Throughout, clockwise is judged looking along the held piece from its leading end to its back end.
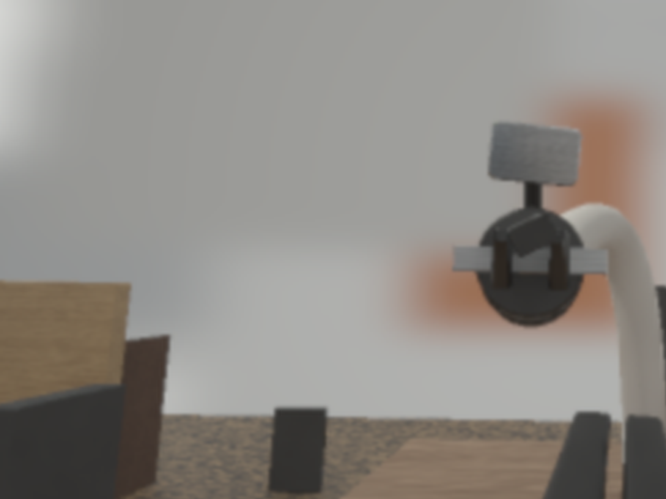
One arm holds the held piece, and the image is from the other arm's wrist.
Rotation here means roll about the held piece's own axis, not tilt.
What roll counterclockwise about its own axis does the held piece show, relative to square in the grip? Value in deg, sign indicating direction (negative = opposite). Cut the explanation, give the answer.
27
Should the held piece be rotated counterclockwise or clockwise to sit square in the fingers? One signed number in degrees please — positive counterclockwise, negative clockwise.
-27
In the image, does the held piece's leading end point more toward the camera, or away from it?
Toward
